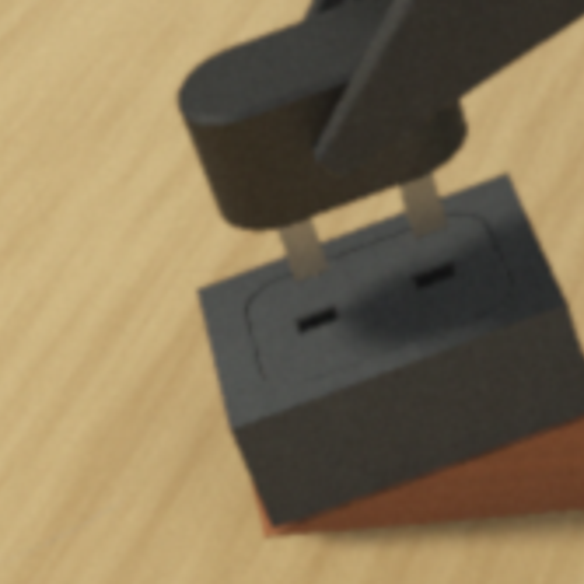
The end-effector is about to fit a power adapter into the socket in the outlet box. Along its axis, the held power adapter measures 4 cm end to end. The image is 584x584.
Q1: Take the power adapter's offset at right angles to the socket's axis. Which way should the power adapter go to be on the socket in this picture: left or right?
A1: left
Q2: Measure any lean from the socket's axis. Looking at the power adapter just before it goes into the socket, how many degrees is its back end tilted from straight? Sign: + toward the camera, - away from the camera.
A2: +3.2°
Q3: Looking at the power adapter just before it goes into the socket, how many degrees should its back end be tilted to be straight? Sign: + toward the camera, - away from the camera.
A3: -3.2°
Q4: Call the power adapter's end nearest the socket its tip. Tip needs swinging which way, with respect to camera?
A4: Toward the camera.
